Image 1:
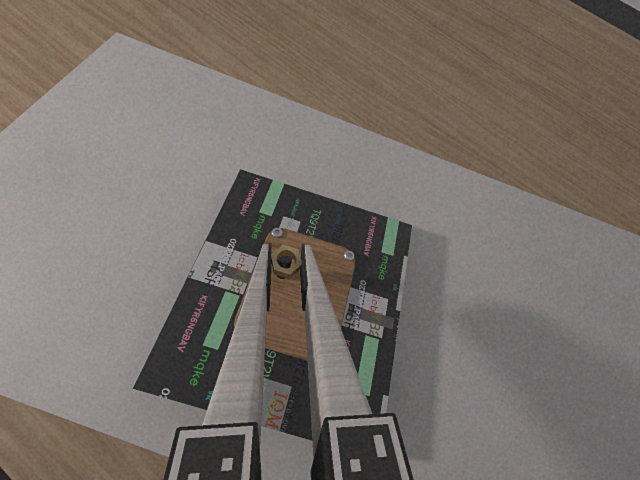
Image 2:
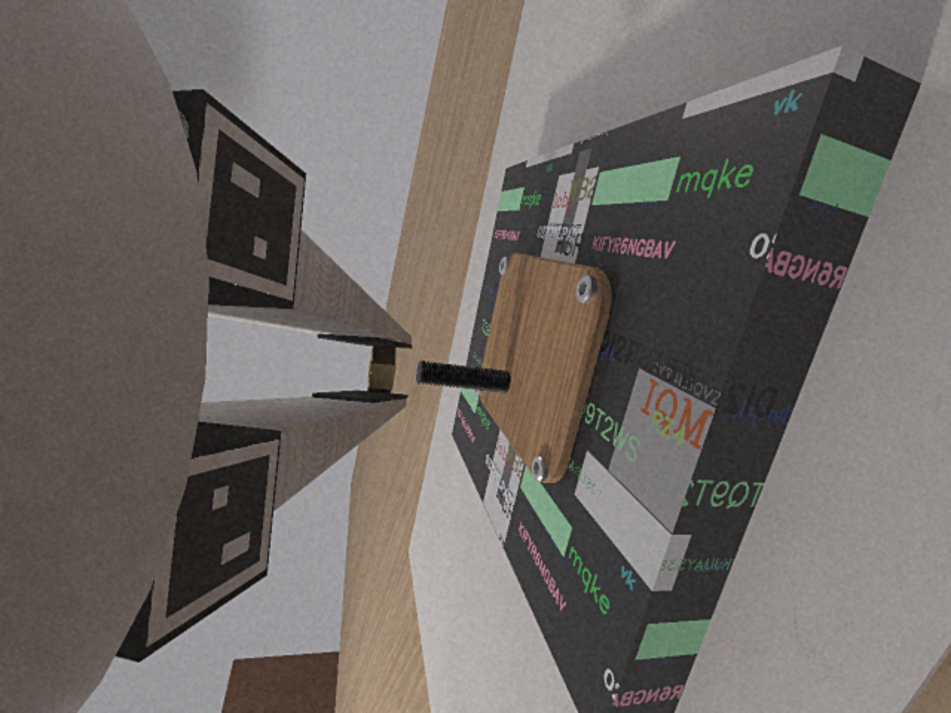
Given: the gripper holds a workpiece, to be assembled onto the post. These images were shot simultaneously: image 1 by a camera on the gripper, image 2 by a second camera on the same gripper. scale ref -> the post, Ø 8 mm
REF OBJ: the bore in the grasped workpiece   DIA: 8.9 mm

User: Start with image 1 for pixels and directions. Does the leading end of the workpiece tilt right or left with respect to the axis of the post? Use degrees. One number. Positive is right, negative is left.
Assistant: +1
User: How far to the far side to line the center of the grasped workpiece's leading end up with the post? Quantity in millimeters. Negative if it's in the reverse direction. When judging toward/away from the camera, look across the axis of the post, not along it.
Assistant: +7.4
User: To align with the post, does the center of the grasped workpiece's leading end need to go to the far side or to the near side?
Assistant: far side
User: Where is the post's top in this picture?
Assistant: [285, 255]
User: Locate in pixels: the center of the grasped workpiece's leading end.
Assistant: [285, 264]
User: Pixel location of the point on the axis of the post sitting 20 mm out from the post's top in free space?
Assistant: [288, 240]
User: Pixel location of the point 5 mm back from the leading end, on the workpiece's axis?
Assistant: [286, 260]
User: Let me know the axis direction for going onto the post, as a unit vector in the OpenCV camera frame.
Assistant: [-0.17, 0.41, 0.90]
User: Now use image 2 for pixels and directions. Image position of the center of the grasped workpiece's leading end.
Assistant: [393, 370]
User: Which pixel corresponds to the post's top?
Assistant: [418, 372]
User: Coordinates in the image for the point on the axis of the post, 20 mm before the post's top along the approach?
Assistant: [354, 364]
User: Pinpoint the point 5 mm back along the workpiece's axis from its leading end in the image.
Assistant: [376, 369]
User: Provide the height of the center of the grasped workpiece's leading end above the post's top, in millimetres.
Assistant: 9.0
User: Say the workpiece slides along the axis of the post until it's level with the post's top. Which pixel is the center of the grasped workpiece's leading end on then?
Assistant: [422, 374]
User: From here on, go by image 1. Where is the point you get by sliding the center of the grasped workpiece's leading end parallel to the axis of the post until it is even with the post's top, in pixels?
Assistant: [284, 269]
